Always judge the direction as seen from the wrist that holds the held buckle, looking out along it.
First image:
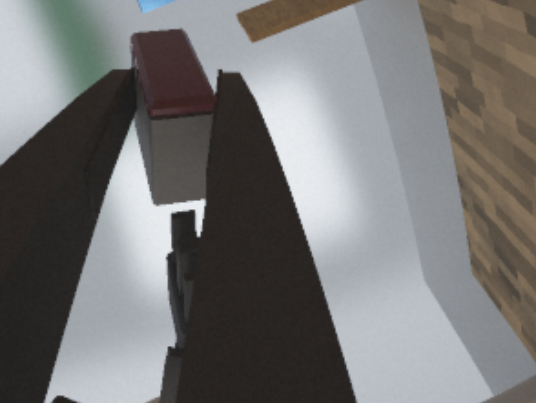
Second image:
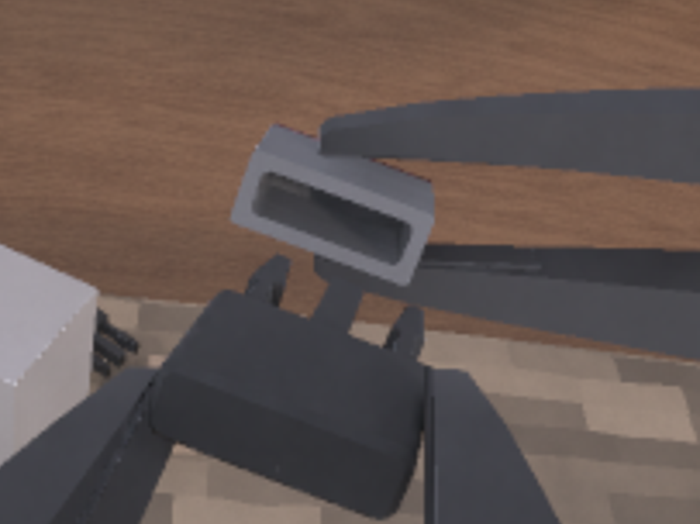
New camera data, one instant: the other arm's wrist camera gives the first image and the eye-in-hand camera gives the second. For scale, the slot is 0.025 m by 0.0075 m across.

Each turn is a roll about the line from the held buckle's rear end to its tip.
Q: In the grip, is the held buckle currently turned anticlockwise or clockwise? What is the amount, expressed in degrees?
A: 20.3° clockwise
